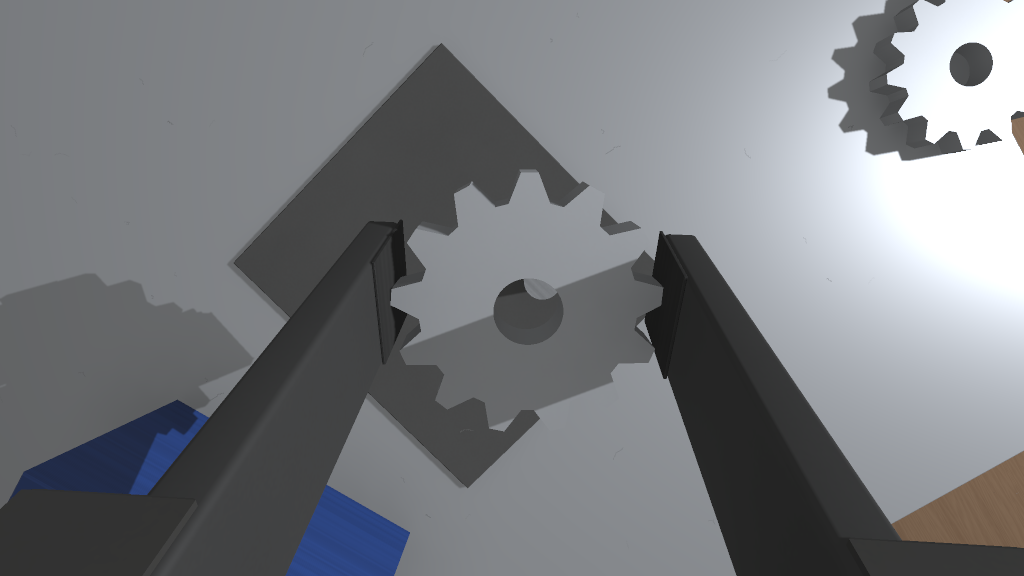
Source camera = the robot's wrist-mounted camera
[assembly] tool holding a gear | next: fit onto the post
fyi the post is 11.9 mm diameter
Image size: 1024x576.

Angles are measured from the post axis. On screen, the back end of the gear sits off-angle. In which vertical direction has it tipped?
Down

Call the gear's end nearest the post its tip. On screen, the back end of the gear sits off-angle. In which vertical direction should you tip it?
Up

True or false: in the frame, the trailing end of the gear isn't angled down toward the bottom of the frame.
False

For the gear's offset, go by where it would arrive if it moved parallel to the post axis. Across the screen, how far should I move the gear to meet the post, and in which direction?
5.8 mm to the right

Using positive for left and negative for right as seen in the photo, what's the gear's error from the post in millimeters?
+5.8 mm

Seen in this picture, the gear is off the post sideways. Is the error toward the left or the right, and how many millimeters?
Toward the left, 5.8 mm
